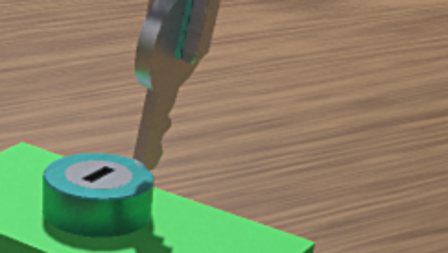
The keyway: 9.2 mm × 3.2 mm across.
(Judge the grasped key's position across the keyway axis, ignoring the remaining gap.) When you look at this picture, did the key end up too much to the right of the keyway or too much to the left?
right
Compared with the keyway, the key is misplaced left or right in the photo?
Right
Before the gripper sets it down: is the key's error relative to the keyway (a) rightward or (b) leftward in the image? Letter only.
a
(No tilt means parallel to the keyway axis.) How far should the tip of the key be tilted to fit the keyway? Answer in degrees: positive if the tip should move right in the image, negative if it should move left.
+7°
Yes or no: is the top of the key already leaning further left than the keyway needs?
no
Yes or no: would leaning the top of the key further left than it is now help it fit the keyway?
yes
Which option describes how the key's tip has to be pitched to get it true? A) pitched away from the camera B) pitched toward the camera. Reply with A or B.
B
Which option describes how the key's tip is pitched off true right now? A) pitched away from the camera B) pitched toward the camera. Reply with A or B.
A
